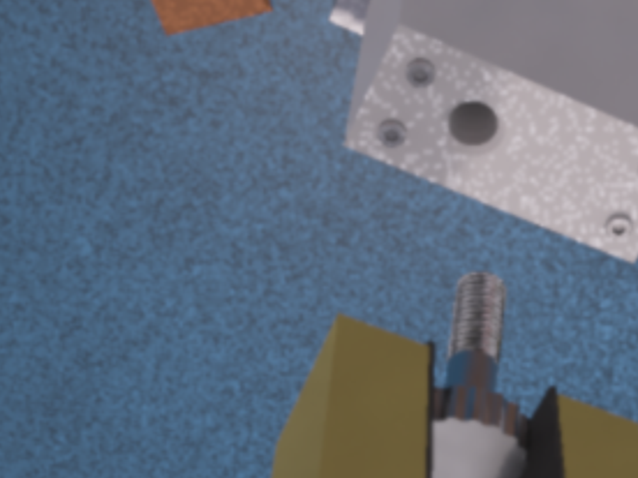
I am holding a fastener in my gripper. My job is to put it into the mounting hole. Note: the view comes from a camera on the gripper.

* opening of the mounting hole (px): (472, 127)
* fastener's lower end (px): (481, 287)
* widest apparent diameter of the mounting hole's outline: 51 px
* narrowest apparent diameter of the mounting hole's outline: 45 px
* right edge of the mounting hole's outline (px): (498, 128)
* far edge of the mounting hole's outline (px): (472, 149)
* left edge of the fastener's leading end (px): (457, 284)
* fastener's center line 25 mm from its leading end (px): (461, 458)
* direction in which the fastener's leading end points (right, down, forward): [0.10, -0.81, 0.57]
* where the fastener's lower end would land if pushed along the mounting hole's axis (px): (488, 94)
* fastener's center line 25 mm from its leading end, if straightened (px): (476, 430)
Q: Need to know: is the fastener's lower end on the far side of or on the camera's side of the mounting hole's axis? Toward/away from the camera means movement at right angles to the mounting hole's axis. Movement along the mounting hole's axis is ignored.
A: camera's side
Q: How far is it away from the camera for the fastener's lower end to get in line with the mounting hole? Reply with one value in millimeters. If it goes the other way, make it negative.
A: 5.3
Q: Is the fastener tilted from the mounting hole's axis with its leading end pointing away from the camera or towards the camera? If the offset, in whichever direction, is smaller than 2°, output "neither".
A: towards
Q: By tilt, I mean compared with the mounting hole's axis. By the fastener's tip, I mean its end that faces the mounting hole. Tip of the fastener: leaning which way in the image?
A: Right
